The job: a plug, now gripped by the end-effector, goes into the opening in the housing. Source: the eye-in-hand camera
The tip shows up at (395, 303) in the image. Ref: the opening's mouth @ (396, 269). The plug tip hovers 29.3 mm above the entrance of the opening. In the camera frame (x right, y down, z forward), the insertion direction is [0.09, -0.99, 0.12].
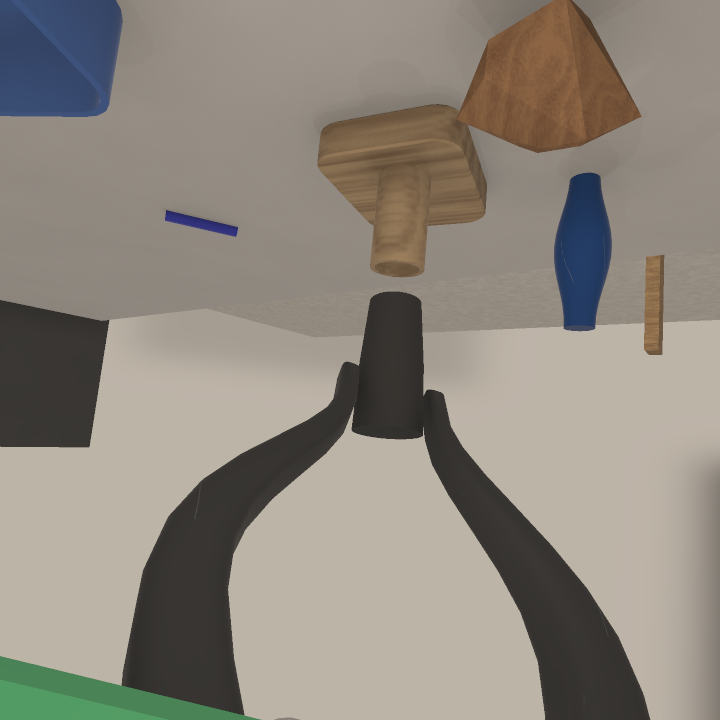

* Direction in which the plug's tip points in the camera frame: [0.08, -0.95, 0.31]
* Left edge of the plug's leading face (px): (369, 301)
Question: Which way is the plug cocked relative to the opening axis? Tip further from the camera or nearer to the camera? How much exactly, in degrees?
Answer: 12° further
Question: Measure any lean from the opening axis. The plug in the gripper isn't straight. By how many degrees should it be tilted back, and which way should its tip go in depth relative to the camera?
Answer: 12°, tip toward the camera
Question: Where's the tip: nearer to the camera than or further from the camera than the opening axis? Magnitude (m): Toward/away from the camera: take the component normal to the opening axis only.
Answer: 0.059 m nearer
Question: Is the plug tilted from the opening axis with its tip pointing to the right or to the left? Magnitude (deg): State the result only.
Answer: 1° left
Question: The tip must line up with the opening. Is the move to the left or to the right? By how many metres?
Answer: 0.001 m left
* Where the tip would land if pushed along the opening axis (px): (403, 209)
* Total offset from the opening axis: 0.059 m
